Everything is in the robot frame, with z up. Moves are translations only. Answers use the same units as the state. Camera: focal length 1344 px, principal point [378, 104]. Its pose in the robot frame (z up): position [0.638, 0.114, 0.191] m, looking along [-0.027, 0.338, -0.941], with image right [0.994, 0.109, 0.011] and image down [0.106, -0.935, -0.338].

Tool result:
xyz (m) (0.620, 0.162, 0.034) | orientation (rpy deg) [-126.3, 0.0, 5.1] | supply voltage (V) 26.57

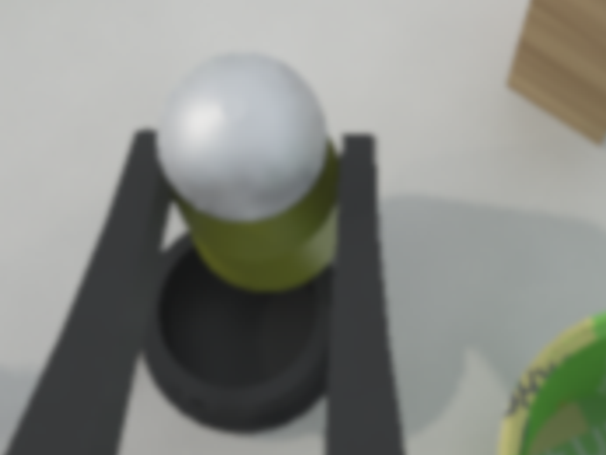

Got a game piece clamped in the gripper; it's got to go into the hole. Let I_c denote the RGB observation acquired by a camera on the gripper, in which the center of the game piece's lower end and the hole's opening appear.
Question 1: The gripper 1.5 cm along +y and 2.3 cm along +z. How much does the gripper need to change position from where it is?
(0.000, 0.015, 0.023)
